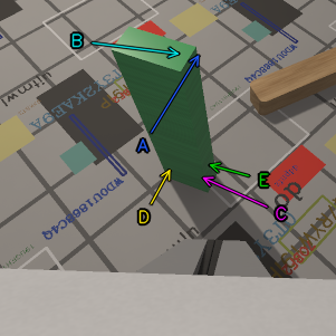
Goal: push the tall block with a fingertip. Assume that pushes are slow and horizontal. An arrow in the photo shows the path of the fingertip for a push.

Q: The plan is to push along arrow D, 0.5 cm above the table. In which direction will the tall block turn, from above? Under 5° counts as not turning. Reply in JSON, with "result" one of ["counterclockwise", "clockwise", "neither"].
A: {"result": "clockwise"}
